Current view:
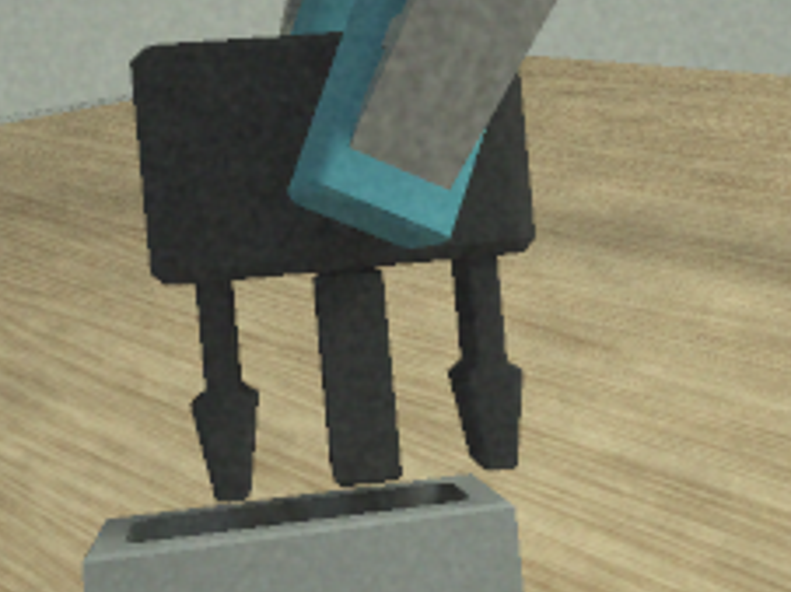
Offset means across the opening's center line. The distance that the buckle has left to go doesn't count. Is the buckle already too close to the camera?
Yes
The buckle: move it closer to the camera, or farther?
Farther
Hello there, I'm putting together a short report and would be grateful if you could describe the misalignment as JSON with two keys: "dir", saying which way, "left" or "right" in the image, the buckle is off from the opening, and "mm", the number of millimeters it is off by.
{"dir": "right", "mm": 5.6}
